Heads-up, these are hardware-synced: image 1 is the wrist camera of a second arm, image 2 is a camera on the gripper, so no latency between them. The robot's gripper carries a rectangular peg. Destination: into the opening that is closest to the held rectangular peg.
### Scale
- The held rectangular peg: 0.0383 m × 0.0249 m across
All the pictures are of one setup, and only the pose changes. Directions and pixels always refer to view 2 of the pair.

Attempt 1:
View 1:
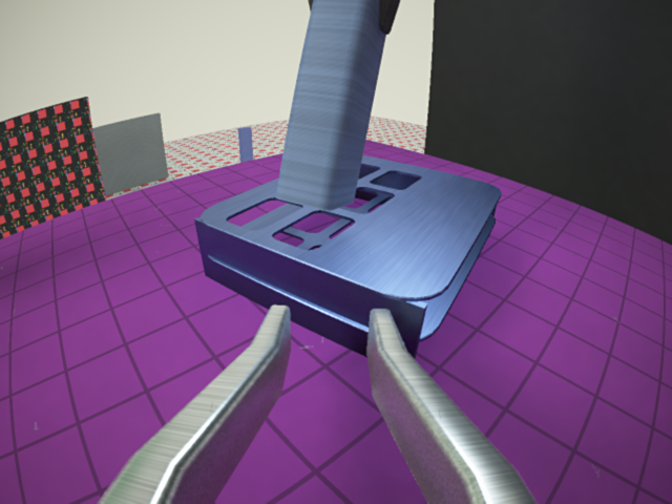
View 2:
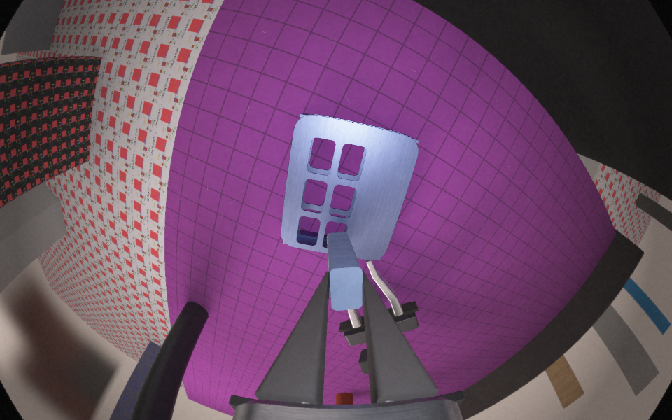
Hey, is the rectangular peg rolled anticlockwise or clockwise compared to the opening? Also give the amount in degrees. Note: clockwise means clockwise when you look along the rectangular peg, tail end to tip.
13 degrees anticlockwise

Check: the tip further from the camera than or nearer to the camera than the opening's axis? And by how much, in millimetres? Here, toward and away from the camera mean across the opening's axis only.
5.8 mm further

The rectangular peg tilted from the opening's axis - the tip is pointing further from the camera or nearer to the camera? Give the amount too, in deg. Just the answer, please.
15 degrees further

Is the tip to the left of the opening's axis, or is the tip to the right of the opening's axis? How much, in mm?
4.2 mm right
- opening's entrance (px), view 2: (334, 236)
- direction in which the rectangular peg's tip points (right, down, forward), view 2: [-0.06, -0.17, 0.98]
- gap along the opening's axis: 17.3 mm

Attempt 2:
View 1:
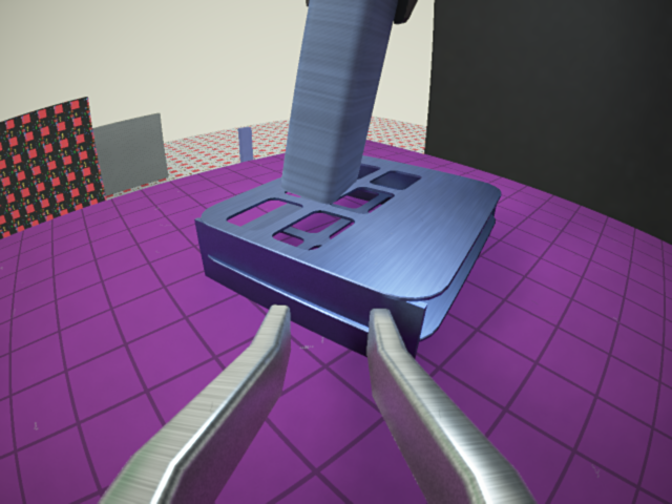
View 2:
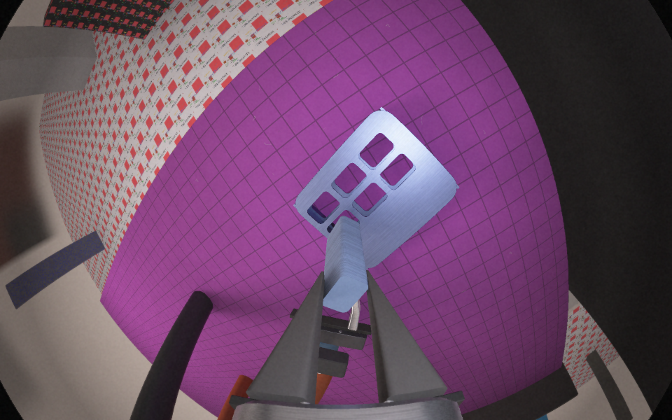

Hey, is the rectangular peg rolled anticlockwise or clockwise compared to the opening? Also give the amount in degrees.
12 degrees anticlockwise

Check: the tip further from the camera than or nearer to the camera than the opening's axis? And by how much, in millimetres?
2.6 mm nearer

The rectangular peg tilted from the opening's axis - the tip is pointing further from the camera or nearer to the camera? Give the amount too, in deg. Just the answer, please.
3 degrees nearer

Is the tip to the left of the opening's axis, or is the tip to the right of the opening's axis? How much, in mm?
2.5 mm right
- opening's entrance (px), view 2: (343, 226)
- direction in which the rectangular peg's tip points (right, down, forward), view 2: [0.02, -0.42, 0.91]
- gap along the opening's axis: 22.2 mm

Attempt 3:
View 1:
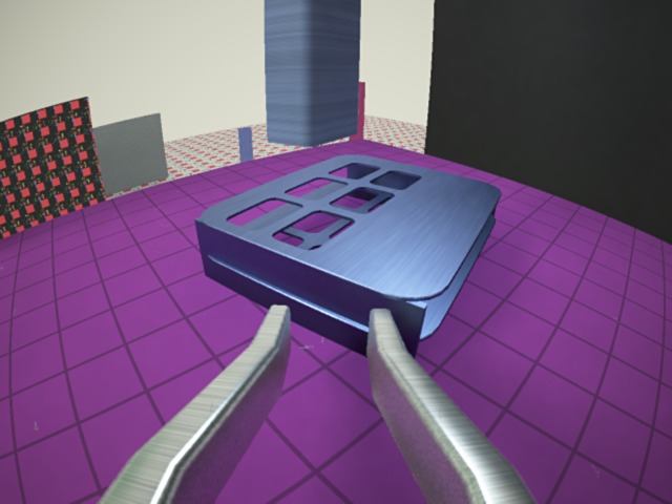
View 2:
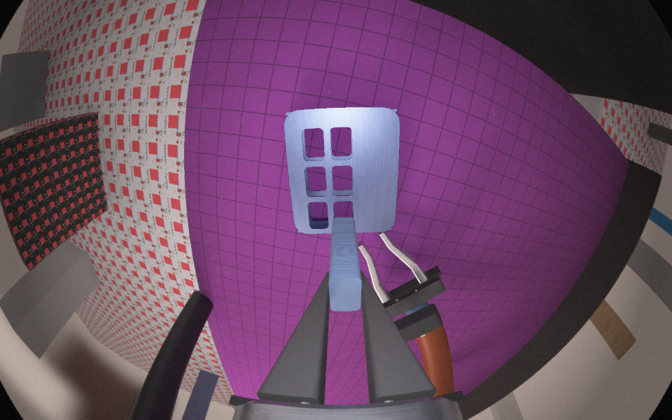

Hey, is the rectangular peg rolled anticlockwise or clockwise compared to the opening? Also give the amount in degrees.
0 degrees

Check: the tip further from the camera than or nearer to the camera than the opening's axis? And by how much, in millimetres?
0.0 mm

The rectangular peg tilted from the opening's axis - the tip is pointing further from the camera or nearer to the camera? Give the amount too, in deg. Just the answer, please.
0 degrees

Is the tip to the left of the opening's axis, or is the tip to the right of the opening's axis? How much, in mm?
0.0 mm
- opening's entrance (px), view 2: (343, 215)
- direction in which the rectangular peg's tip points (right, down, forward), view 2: [0.02, -0.42, 0.91]
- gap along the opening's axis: 44.1 mm

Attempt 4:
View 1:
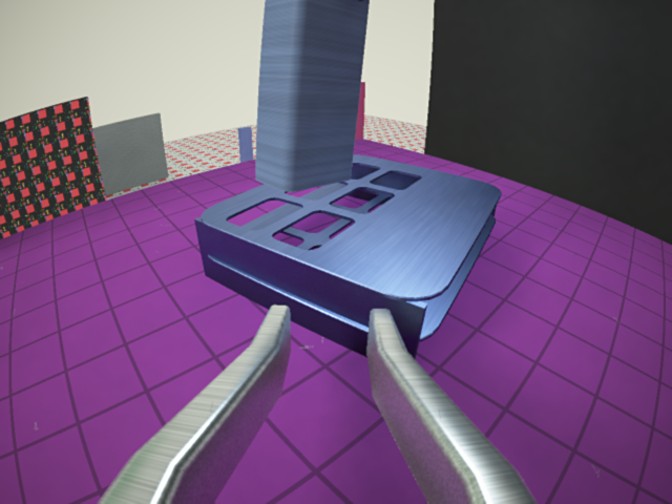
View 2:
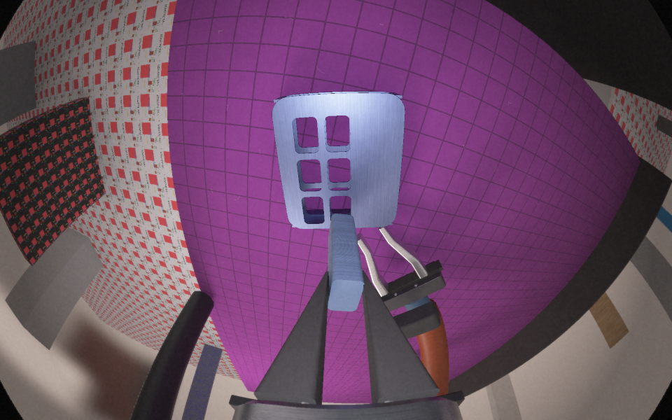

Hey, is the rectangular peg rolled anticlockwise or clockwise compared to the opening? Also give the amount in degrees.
10 degrees clockwise

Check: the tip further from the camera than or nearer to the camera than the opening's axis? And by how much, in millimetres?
7.6 mm further

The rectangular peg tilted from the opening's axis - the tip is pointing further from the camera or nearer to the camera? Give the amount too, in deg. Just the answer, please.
4 degrees further

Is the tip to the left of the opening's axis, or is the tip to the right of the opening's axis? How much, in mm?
0.4 mm right
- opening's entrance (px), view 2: (340, 210)
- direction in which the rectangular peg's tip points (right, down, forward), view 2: [-0.02, -0.48, 0.88]
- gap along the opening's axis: 27.1 mm
